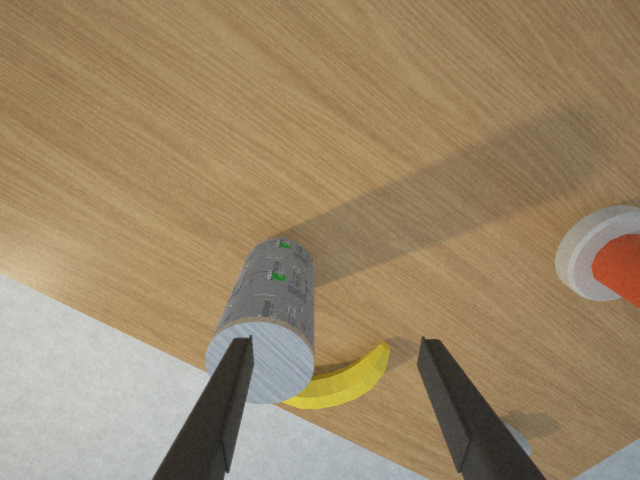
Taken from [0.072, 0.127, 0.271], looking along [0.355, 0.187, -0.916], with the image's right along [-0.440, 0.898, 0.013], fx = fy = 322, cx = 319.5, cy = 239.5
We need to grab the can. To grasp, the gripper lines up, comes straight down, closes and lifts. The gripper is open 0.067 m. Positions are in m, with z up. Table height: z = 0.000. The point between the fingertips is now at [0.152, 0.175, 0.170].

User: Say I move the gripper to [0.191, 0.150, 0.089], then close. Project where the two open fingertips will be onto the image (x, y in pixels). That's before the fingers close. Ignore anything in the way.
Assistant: [217, 290] and [318, 291]

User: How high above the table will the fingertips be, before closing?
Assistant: 0.089 m

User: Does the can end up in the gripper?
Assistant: No

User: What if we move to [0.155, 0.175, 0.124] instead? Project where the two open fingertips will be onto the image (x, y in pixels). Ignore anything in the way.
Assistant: [266, 291] and [391, 292]

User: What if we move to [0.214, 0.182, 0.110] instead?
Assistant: [244, 354] and [348, 355]

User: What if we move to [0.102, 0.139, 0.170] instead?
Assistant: [205, 204] and [410, 208]

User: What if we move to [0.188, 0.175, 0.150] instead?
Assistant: [233, 372] and [367, 373]

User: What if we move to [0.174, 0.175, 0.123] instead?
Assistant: [253, 317] and [373, 318]

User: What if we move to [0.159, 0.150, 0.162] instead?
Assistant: [193, 328] and [354, 329]

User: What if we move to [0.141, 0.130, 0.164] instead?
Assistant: [154, 277] and [330, 279]

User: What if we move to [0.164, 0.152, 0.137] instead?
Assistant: [212, 303] and [347, 305]
